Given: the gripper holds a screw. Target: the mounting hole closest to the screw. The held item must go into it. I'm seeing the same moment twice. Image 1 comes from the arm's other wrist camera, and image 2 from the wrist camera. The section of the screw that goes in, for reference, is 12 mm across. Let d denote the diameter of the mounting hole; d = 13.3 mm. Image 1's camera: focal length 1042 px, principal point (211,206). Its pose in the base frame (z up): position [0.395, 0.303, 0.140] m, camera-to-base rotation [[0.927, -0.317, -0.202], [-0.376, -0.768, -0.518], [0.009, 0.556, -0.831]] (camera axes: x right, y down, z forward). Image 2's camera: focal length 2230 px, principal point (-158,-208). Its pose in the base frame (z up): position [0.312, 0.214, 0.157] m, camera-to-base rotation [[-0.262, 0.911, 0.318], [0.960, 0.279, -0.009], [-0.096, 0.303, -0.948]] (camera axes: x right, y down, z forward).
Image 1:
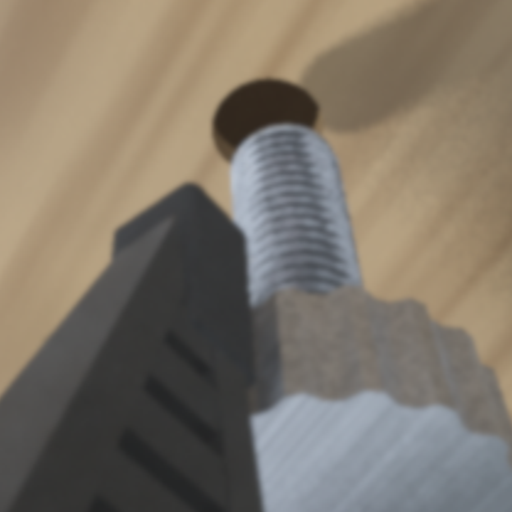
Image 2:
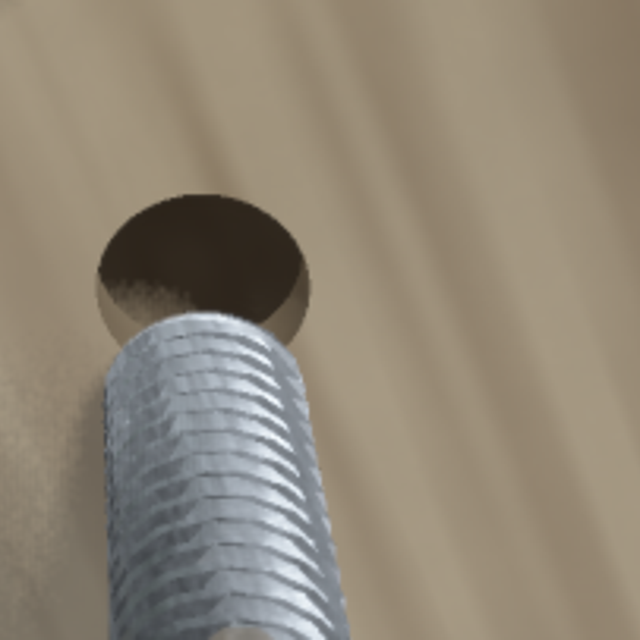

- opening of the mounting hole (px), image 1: (267,128)
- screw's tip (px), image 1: (284,168)
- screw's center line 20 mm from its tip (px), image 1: (298,280)
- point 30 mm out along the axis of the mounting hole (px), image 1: (284,285)
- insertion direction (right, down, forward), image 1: [-0.01, -0.56, 0.83]
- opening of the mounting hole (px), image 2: (202,288)
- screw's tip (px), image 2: (203,395)
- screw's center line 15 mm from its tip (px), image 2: (219,555)
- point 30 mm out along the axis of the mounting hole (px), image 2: (236,597)
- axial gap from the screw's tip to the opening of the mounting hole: 0.0099 m
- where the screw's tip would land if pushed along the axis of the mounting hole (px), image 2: (194,307)
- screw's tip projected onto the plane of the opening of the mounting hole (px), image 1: (279,124)
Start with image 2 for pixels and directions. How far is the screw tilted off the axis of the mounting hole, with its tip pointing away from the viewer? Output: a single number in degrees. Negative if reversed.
0
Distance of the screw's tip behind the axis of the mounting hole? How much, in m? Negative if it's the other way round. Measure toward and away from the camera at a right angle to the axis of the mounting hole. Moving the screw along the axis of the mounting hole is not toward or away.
0.0013
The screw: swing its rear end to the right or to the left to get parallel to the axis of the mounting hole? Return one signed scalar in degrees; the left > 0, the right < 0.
0
